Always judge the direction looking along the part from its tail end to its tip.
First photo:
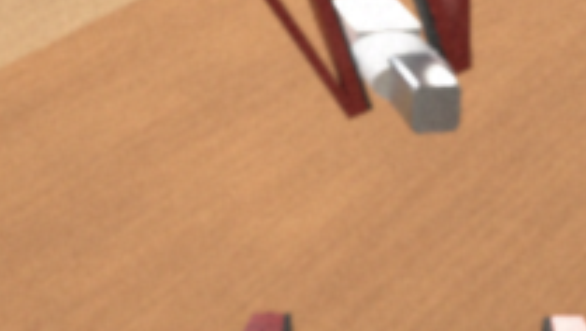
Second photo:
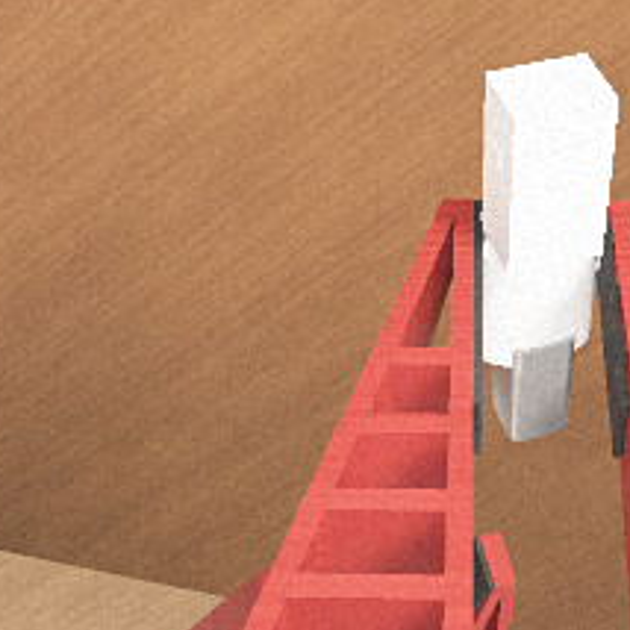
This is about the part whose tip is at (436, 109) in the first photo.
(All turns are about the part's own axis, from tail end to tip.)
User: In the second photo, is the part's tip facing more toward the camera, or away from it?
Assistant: away
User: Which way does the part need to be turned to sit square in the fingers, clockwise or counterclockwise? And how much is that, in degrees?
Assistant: clockwise, 19.9°
